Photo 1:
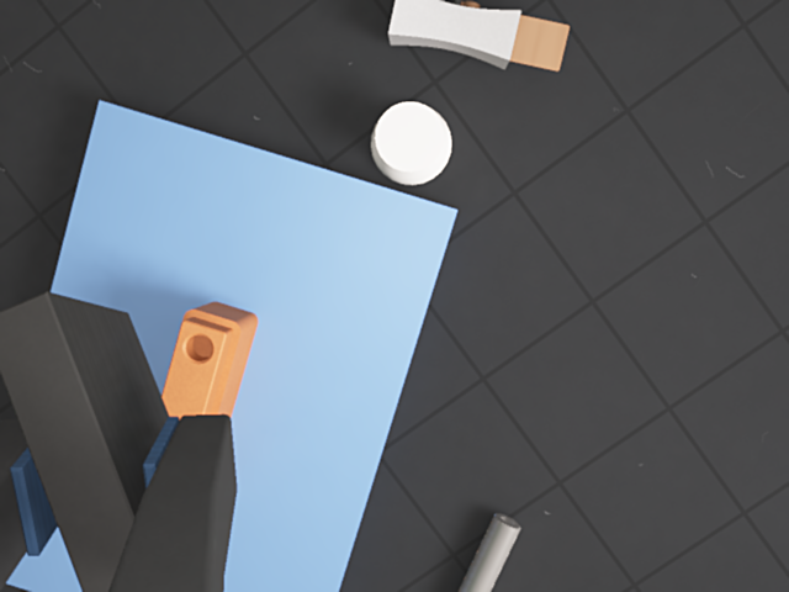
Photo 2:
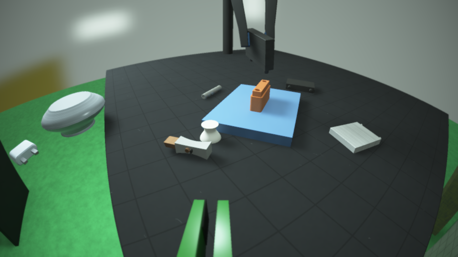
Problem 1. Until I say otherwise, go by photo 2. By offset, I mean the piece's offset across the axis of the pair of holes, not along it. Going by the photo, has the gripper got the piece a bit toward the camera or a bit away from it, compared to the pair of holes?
A bit toward the camera, 4.2 mm.

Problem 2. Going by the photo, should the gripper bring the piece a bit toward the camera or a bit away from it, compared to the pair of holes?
A bit away from the camera, 4.2 mm.

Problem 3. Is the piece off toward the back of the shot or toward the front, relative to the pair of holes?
Toward the front

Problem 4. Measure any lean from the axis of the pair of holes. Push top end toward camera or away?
away

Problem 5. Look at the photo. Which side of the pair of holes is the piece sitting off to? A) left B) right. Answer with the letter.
A

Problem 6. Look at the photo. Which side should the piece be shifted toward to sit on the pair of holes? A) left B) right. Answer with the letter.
B

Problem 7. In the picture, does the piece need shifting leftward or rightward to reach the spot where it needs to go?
It needs shifting rightward.

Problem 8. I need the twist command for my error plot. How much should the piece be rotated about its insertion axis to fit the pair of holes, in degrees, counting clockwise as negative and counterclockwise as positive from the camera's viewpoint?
-40.8°

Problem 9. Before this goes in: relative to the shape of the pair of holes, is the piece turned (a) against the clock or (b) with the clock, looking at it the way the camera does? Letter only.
a

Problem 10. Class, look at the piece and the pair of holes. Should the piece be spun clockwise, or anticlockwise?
clockwise

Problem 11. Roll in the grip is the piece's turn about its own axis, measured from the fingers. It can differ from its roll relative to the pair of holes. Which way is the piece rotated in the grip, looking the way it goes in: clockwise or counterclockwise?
counterclockwise

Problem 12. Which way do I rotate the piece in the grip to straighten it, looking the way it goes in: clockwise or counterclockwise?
clockwise

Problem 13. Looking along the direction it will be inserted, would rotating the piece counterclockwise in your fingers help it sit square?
No

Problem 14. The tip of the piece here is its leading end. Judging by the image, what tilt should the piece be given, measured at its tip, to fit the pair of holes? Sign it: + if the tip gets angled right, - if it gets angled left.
-2.1°

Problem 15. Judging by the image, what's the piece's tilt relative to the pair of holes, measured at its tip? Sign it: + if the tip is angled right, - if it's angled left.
2.1°

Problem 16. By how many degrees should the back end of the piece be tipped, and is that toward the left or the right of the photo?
2.1°, toward the right.
